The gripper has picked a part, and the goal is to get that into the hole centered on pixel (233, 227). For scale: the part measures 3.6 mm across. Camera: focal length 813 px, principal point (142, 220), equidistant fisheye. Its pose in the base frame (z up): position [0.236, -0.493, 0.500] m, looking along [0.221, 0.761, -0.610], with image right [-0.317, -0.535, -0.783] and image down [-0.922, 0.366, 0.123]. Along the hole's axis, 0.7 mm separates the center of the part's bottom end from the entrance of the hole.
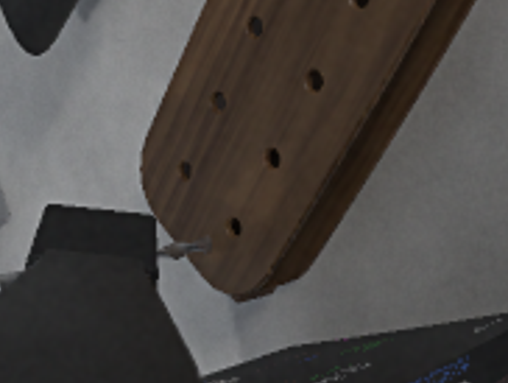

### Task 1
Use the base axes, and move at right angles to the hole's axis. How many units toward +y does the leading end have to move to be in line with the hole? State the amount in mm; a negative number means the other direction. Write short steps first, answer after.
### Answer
Move toward the bottom of the picture ≈ -2.6 mm, along [-0.97, 0.23, 0.00]
Move away from the viewer ≈ -7.3 mm, along [0.23, 0.97, 0.00]
y: -2.6 × 0.23 + -7.3 × 0.97 = -7.7 mm
Answer: -7.7
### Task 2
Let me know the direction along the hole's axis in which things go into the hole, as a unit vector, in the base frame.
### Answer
[0.00, 0.00, -1.00]
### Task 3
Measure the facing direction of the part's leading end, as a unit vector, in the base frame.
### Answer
[0.00, 0.00, -1.00]
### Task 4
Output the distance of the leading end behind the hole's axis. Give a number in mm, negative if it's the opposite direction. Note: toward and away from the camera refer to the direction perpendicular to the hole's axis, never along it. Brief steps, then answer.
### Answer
Leading end at (209, 244), hole at (233, 227)
Gap along the axis ≈ 0.7 mm
Pushed straight in, it lands at (212, 244)
Its miss has a component of 23.8 px away from the viewer
Scale that way ≈ 3.26 px/mm
Offset = 23.8 / 3.26 = 7.3 mm
Answer: 7.3
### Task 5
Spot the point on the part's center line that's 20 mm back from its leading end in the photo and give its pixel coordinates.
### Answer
(134, 259)
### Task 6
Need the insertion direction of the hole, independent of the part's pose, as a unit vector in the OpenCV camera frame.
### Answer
[0.78, -0.12, 0.61]
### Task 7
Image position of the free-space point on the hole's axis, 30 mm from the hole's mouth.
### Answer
(115, 248)
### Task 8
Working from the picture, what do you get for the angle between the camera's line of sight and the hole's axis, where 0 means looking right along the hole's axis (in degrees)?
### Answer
46
